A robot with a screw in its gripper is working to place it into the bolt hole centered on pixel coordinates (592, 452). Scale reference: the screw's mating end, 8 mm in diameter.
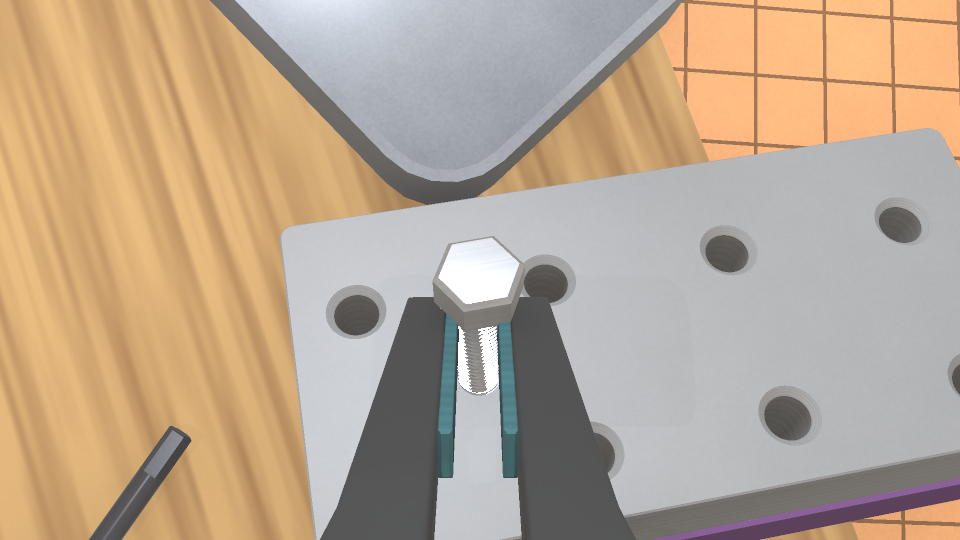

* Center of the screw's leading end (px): (478, 376)
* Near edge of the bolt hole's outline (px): (588, 475)
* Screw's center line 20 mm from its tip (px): (479, 323)
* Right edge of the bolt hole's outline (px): (615, 457)
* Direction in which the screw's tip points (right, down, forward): [0.00, 0.54, 0.84]
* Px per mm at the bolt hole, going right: 5.7
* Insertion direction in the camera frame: [-0.02, 0.49, 0.87]
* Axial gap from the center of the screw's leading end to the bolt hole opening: 2.9 mm
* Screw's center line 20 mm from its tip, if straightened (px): (481, 329)
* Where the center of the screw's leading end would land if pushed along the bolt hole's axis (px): (478, 382)
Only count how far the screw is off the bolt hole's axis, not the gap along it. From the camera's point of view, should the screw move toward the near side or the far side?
Toward the near side.
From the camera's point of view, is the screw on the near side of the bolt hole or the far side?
The far side.
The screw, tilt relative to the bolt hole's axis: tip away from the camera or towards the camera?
Towards
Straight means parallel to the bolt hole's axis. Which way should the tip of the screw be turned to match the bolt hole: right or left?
Left
